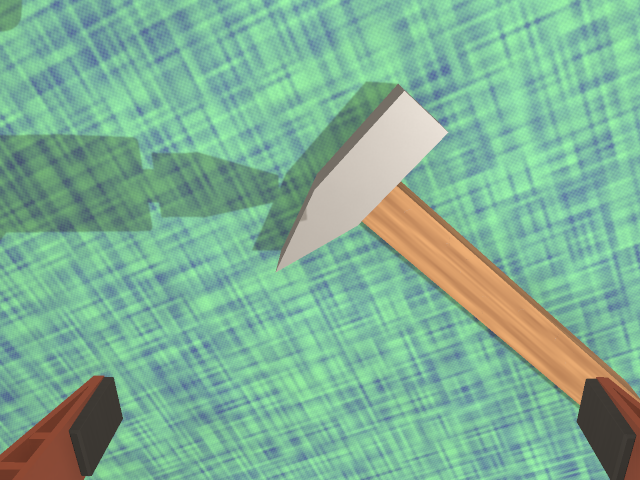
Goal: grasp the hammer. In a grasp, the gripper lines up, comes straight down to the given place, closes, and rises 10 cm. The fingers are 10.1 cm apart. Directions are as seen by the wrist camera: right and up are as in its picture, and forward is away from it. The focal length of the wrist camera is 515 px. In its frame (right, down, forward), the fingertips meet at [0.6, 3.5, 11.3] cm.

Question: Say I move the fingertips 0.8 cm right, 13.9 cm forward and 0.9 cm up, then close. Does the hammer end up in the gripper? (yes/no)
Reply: no

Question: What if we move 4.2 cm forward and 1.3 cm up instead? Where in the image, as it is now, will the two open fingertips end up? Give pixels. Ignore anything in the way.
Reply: [172, 314] and [508, 313]

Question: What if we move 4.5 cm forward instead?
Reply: [175, 353] and [505, 353]
